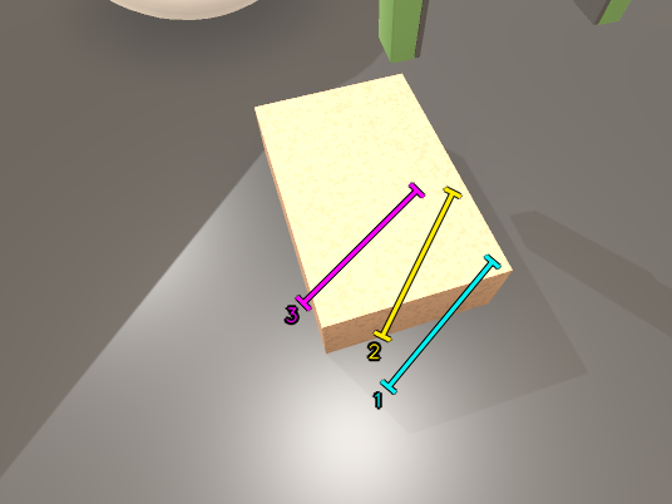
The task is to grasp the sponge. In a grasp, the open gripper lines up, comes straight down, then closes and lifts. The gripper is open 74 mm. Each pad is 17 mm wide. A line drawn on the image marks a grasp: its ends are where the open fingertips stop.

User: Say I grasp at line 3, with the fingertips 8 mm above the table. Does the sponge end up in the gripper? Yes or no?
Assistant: No
